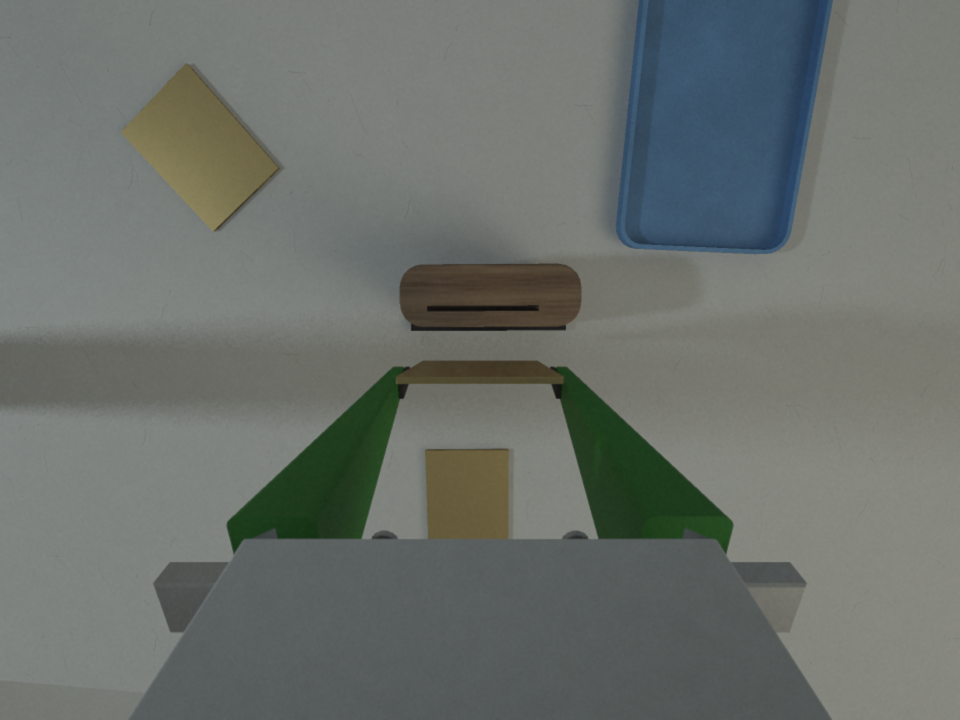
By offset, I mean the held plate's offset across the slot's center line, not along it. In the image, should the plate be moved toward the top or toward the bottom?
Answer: Top

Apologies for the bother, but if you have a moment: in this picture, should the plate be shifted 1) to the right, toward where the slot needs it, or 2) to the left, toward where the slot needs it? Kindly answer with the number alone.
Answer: 1
